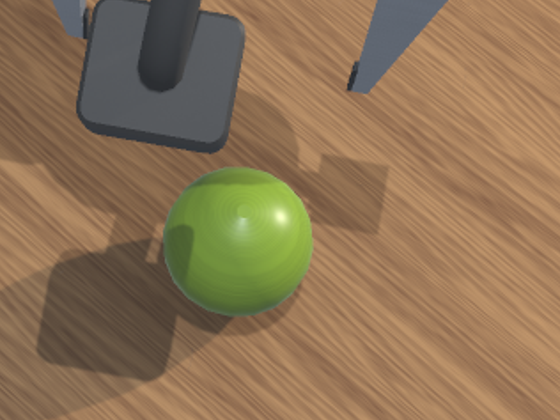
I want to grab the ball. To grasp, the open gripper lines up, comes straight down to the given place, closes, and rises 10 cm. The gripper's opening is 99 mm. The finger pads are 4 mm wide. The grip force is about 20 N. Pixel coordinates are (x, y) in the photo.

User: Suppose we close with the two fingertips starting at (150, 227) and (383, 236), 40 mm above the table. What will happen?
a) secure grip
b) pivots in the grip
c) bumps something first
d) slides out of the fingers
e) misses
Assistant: a
